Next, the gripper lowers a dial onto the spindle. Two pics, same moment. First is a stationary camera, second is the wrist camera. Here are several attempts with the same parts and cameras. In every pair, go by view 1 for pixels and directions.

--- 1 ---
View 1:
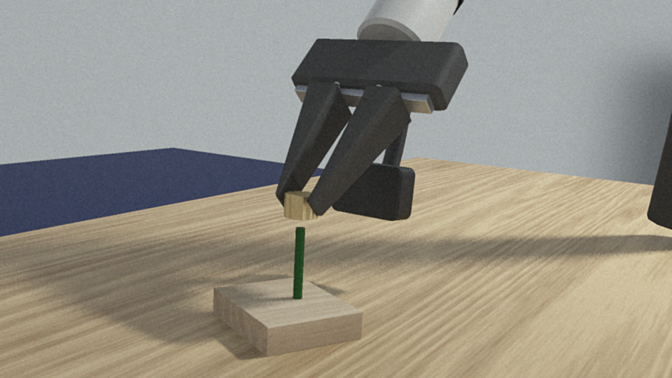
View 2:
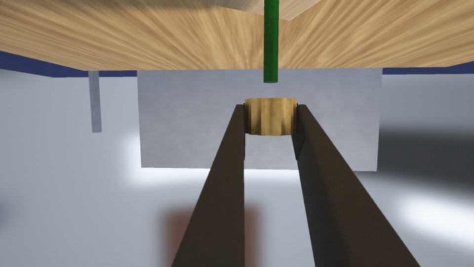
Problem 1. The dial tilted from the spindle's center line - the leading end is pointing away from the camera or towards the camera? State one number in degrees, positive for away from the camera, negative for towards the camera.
0
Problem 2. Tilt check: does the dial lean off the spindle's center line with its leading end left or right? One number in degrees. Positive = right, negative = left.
0

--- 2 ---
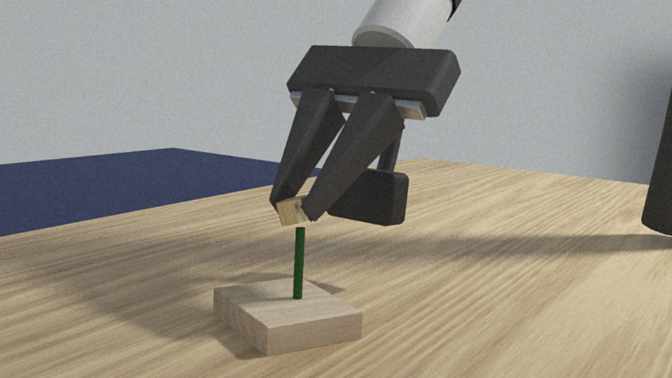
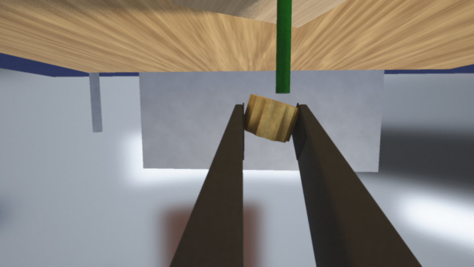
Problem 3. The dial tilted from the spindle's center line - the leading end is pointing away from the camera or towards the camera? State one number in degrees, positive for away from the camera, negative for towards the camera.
-4
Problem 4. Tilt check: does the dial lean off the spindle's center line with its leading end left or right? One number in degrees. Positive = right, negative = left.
17

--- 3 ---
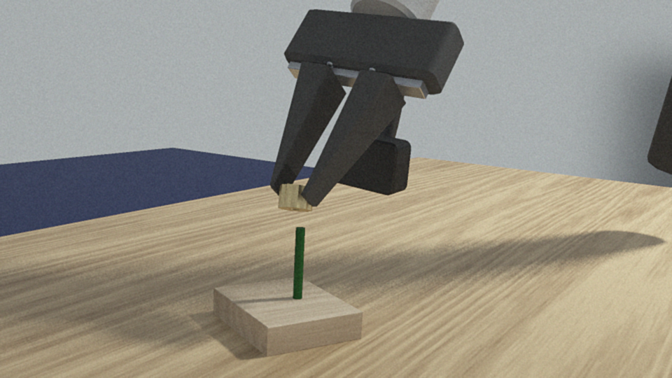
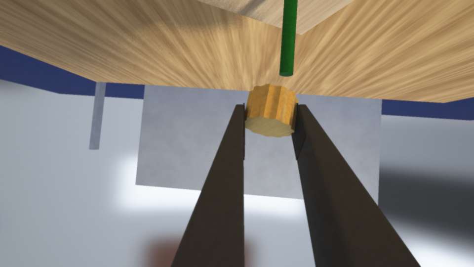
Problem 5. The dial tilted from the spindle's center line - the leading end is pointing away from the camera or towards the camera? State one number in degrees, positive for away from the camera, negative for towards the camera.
-18
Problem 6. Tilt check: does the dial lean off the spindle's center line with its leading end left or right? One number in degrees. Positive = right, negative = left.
-3

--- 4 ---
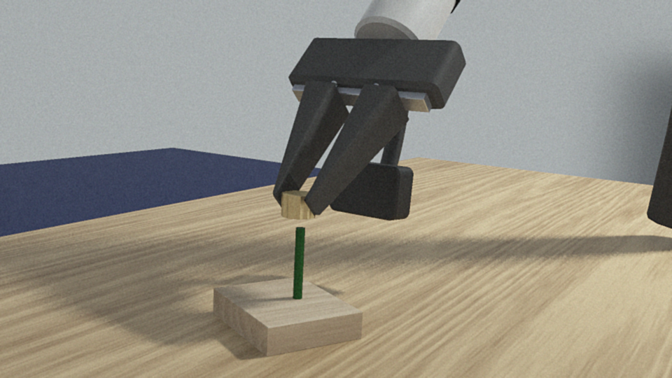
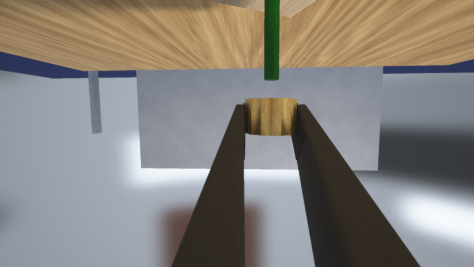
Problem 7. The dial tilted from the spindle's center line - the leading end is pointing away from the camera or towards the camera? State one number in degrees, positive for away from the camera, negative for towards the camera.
0
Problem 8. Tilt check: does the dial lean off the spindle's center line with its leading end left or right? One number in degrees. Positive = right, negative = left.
1
